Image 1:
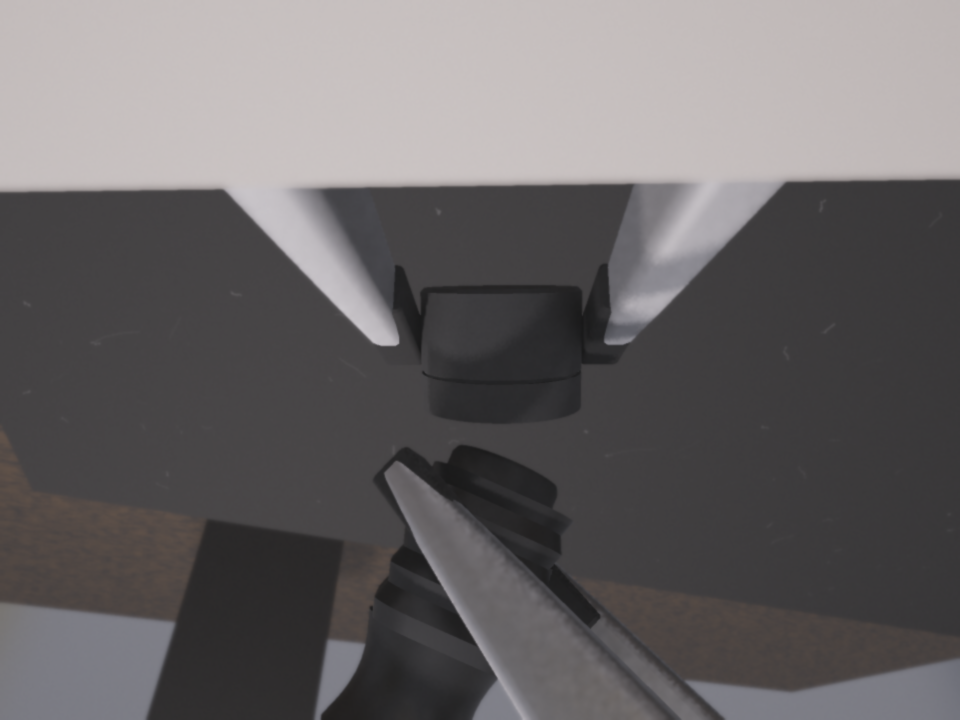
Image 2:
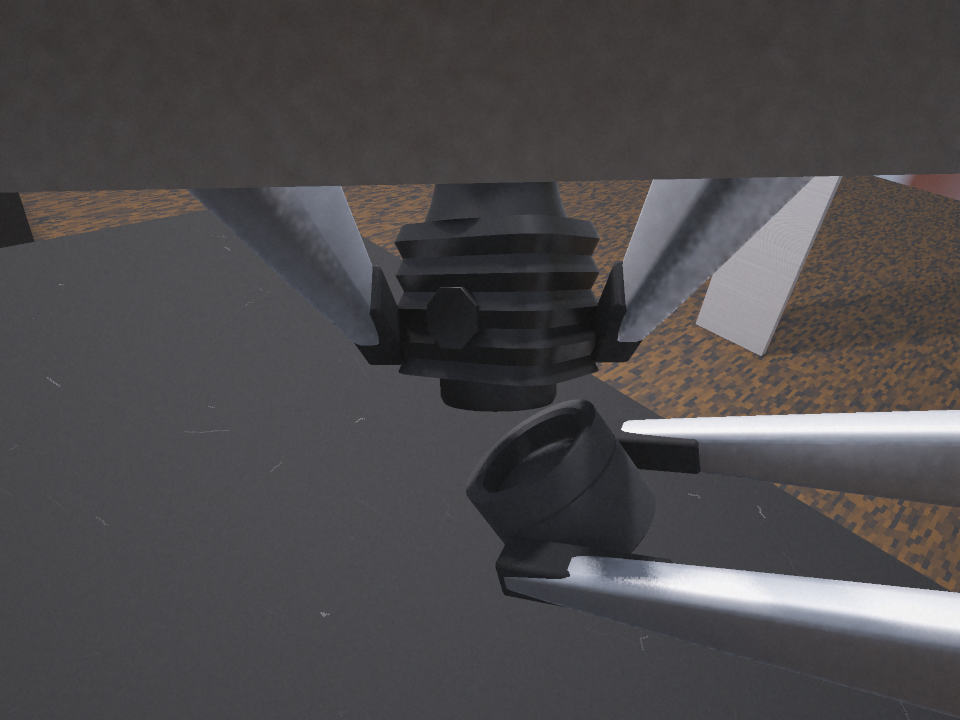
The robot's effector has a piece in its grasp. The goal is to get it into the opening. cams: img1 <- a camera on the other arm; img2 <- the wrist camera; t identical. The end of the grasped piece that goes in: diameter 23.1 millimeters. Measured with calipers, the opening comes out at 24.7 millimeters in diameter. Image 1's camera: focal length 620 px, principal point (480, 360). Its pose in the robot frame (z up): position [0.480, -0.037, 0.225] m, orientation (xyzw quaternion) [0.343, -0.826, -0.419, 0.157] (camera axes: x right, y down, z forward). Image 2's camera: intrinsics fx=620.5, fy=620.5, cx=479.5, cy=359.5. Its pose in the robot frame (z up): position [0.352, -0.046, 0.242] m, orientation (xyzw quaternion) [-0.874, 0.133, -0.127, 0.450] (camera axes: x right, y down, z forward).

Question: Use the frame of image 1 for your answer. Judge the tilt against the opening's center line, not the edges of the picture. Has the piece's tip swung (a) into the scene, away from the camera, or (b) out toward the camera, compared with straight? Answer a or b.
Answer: a

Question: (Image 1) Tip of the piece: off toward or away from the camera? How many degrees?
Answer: Away, 28°

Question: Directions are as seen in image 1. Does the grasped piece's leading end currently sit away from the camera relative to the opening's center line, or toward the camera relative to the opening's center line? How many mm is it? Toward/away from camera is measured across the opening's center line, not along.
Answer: 1.9 mm toward

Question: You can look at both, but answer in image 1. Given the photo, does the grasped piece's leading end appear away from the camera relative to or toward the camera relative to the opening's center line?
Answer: toward

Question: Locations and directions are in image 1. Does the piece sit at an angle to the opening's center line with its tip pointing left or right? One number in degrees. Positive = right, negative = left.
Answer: +22

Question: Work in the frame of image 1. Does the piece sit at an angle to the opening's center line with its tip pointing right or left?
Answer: right
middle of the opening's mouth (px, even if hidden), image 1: (501, 404)
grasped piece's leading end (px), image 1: (506, 467)
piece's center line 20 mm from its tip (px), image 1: (467, 562)
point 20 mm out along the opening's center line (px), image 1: (501, 498)
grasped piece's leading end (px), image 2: (498, 400)
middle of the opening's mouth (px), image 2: (528, 448)
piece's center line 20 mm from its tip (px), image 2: (497, 300)
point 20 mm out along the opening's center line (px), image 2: (472, 372)
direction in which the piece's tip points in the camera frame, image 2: [0.02, 0.99, 0.13]
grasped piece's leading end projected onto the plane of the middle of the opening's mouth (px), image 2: (533, 448)
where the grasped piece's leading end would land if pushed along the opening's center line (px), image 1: (506, 406)
